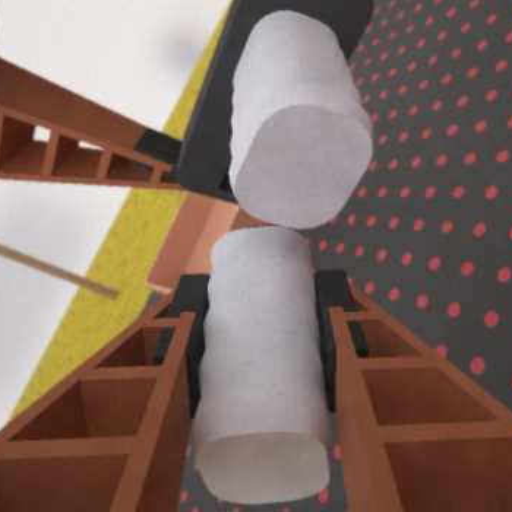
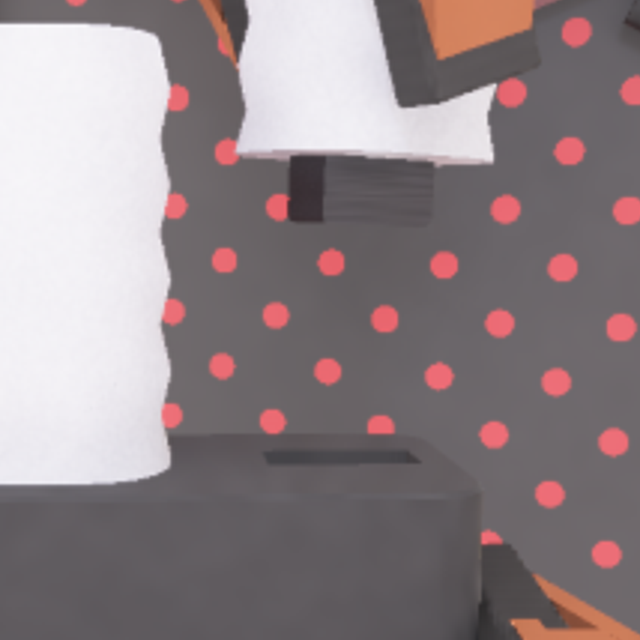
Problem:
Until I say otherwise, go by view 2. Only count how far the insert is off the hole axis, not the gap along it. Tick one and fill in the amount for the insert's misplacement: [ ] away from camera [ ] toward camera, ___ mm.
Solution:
Away from camera, 8.8 mm

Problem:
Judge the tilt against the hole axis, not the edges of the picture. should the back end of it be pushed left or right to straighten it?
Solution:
left

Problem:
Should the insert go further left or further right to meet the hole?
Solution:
left

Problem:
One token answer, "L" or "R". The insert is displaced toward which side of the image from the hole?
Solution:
R

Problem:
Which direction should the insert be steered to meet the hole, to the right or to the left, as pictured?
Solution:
It should be steered to the left.
